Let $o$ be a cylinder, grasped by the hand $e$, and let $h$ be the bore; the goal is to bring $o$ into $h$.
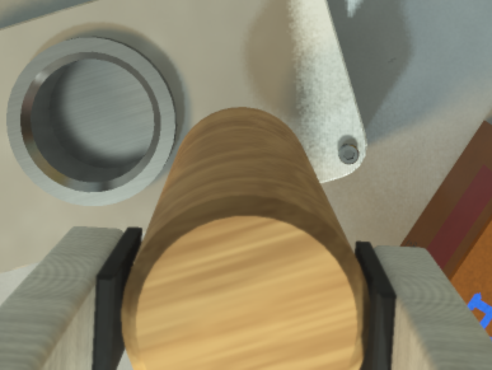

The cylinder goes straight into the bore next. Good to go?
Not yet. Swing the cylinder's back end 3 degrees left, pivoting on its tip. Shift the cylinder 38.2 mm left and 8.3 mm up in the image. Then slide it straight in.
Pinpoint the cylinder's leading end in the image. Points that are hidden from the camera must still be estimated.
(240, 171)
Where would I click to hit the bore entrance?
(90, 122)
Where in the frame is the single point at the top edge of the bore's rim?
(89, 59)
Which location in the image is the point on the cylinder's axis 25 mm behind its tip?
(241, 197)
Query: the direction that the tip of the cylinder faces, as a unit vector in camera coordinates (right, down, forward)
[-0.01, -0.07, 1.00]
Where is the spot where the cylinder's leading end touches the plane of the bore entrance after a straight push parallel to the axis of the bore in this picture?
(244, 157)
